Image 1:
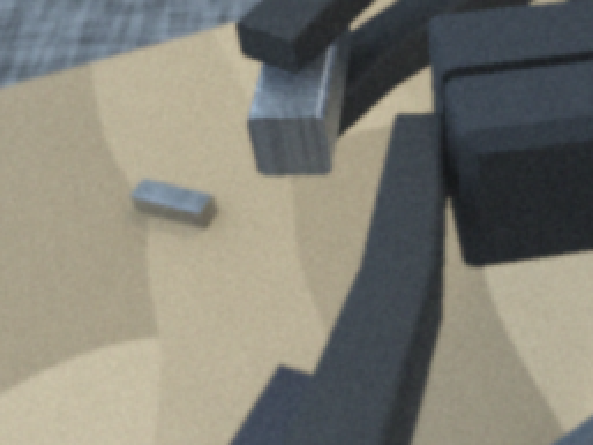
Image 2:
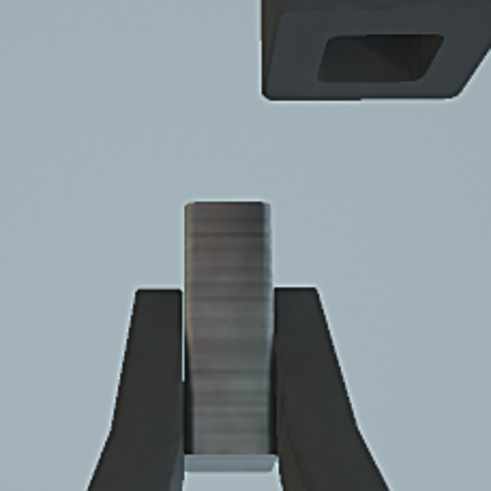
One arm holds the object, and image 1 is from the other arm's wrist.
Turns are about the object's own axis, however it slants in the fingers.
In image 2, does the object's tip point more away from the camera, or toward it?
away
